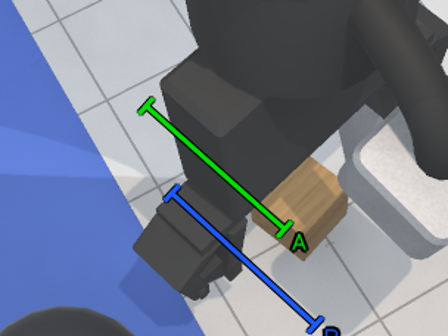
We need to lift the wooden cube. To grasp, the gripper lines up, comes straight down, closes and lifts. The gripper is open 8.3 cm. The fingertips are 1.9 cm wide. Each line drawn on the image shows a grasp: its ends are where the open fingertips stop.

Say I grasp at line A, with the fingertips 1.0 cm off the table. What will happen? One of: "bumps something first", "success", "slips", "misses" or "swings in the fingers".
bumps something first
